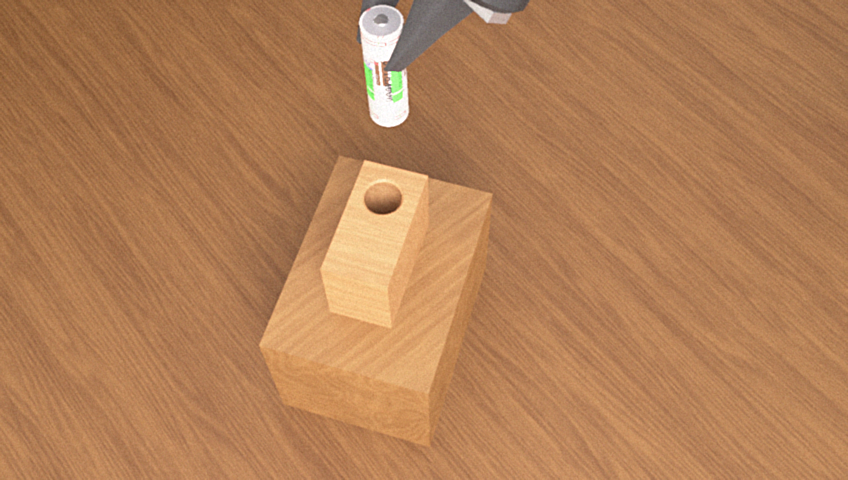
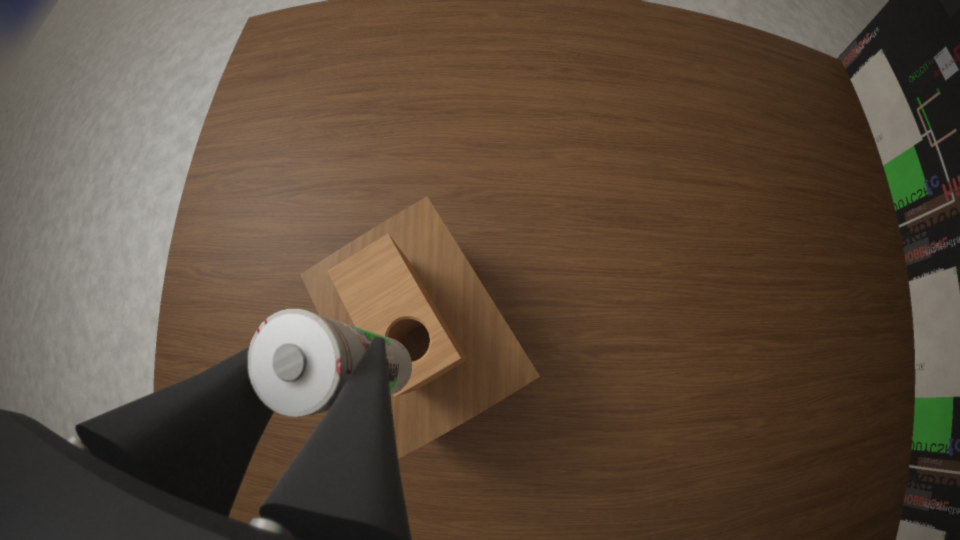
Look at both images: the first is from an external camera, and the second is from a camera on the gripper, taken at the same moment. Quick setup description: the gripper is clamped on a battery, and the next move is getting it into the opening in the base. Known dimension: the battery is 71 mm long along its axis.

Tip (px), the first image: (389, 111)
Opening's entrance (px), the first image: (382, 197)
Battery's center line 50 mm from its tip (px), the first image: (383, 49)
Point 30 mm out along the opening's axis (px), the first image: (380, 168)
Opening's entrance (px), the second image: (407, 340)
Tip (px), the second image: (383, 366)
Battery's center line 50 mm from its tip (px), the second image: (329, 364)
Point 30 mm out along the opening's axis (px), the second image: (394, 335)
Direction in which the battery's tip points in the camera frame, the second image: [0.03, 0.22, 0.98]
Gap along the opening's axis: 67 mm
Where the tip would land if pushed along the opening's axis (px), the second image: (417, 366)
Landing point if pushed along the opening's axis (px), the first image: (394, 178)

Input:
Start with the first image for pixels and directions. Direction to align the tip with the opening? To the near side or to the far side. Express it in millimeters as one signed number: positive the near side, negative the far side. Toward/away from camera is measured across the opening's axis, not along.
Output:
+12

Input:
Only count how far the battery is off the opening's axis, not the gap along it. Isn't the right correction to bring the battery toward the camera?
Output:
Yes

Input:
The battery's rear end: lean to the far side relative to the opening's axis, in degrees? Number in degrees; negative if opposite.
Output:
0

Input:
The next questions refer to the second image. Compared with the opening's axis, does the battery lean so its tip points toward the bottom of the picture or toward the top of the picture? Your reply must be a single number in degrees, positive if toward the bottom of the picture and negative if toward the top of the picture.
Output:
0
